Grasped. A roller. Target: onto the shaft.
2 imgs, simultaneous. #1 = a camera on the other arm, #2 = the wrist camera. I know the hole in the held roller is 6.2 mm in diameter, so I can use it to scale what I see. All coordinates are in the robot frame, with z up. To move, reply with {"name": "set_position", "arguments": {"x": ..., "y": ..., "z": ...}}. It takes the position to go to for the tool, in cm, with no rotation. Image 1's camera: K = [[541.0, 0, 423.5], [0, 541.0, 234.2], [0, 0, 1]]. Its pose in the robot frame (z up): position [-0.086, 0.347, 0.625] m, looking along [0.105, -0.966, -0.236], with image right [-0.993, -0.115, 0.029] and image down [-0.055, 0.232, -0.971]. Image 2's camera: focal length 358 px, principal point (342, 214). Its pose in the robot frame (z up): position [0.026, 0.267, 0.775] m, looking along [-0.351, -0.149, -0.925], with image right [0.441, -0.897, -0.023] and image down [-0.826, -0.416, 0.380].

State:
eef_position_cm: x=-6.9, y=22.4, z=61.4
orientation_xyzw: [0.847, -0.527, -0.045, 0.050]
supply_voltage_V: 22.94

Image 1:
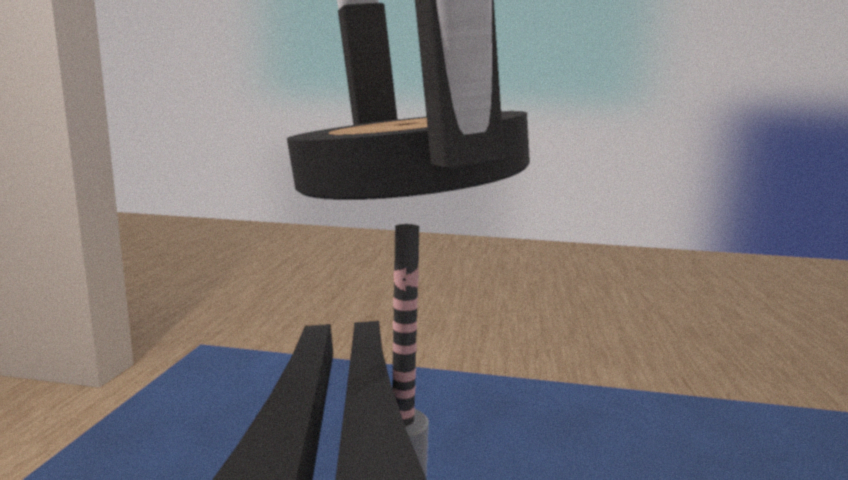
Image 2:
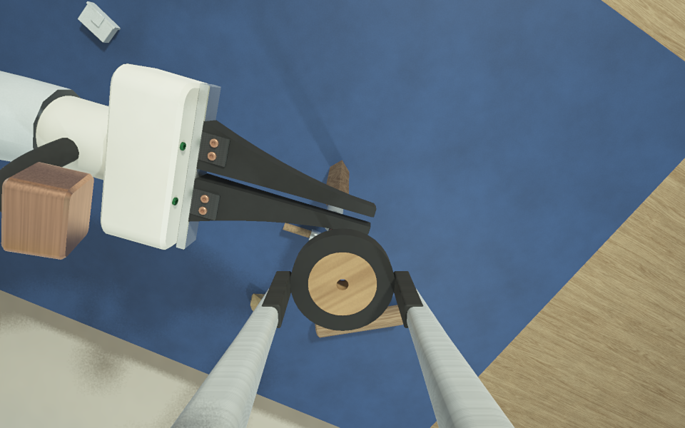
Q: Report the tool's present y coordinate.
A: 22.4
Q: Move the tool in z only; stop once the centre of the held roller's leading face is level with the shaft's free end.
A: {"name": "set_position", "arguments": {"x": -6.9, "y": 22.4, "z": 60.4}}
